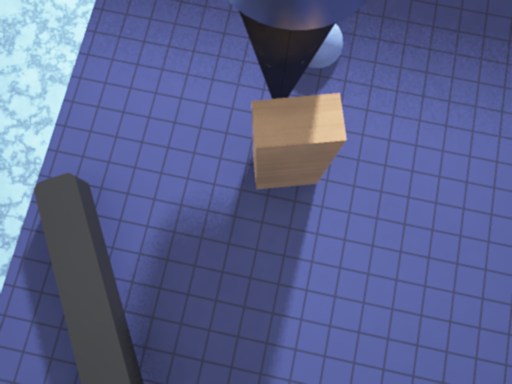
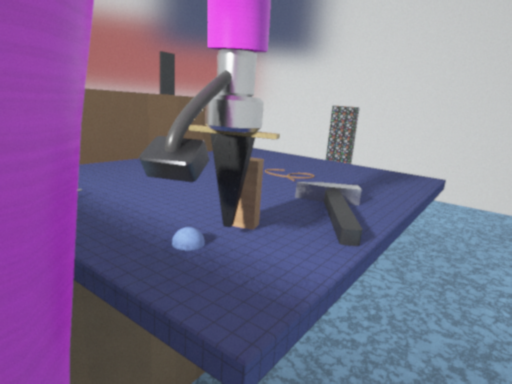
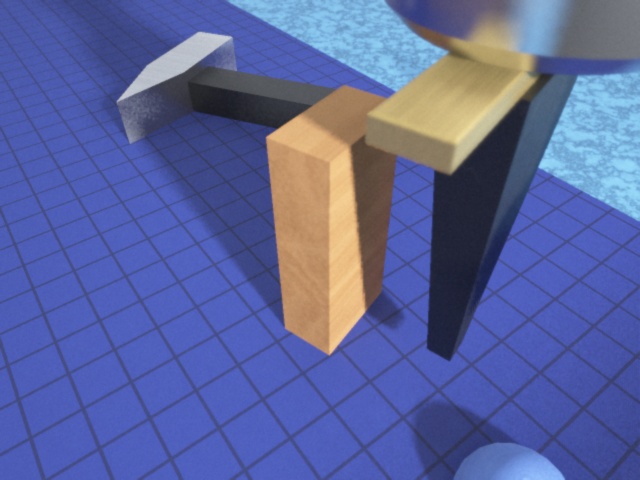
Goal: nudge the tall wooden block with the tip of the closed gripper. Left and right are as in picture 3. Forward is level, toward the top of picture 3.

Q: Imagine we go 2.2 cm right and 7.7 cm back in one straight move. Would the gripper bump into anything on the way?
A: Yes
